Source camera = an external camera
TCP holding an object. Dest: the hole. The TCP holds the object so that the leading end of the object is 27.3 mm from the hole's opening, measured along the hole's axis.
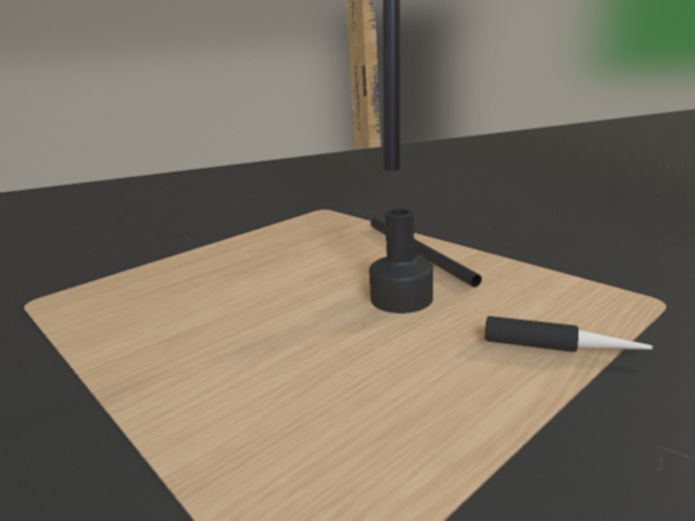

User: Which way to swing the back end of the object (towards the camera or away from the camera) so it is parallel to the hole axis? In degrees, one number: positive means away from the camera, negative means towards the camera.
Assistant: -9
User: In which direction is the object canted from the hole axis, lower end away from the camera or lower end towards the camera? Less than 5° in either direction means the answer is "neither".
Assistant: Towards
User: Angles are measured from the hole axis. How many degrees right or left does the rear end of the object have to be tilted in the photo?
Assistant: 2° left.
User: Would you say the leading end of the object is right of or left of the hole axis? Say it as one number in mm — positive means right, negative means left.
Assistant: -4
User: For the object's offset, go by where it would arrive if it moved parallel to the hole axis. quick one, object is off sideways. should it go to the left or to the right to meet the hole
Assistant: to the right
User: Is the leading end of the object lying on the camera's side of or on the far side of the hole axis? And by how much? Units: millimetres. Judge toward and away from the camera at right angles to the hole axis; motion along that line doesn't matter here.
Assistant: Unclear from this view: probably between 7 mm to the camera's side and 3 mm to the far side. A closer look or another angle would help.
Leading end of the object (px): (391, 170)
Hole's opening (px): (399, 212)
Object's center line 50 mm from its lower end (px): (391, 86)
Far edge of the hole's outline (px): (399, 209)
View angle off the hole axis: 73°
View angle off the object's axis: 86°
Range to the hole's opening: 34.2 cm
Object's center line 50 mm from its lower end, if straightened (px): (388, 86)
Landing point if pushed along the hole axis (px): (393, 212)
